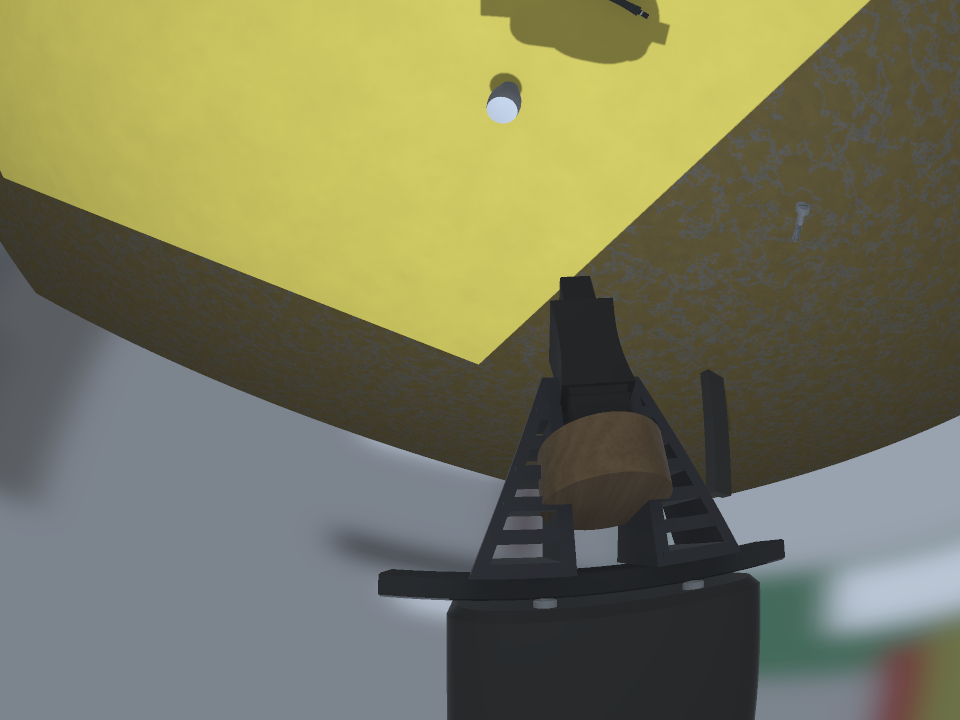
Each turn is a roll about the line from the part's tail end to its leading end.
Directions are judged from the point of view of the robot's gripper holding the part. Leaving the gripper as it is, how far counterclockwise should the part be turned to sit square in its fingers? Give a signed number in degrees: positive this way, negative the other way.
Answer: -6
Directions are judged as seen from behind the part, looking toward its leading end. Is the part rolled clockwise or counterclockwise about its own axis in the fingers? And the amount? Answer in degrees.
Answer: 6° counterclockwise
